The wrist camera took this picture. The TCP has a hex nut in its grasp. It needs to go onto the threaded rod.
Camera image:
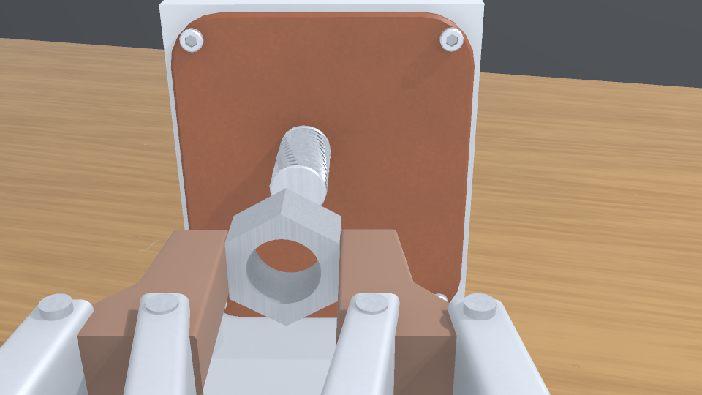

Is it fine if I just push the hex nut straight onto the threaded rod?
Yes. It's lined up and straight, so slide it straight on.
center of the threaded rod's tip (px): (298, 191)
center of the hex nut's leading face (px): (289, 242)
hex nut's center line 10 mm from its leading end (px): (283, 271)
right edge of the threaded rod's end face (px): (325, 196)
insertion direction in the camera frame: [0.01, -0.45, 0.89]
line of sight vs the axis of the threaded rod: 26°
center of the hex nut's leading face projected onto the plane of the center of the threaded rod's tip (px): (297, 191)
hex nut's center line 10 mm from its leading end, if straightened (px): (284, 271)
